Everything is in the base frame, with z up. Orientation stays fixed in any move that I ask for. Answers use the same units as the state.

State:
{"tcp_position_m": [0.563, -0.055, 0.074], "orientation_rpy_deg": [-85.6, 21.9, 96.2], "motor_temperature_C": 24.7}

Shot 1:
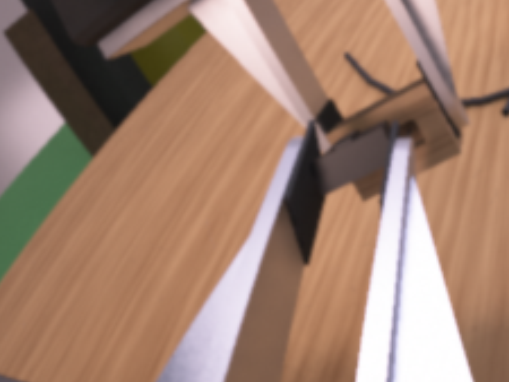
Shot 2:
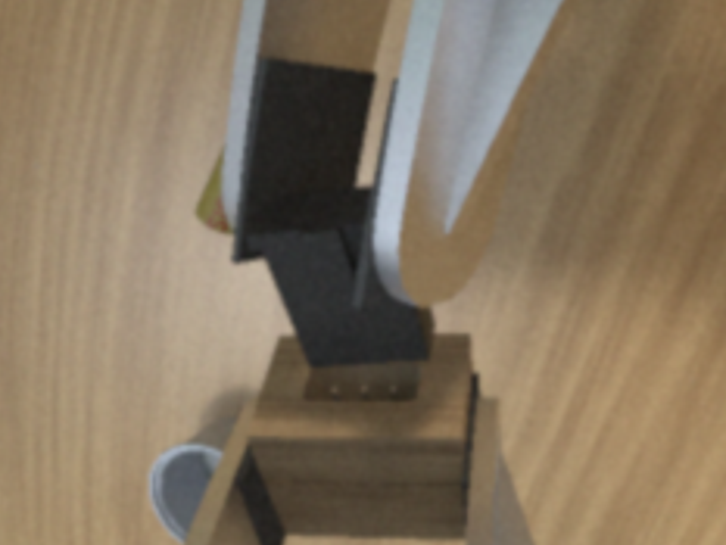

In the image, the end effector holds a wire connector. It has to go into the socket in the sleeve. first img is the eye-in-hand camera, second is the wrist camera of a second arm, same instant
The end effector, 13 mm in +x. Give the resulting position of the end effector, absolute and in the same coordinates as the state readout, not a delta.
[0.576, -0.055, 0.074]
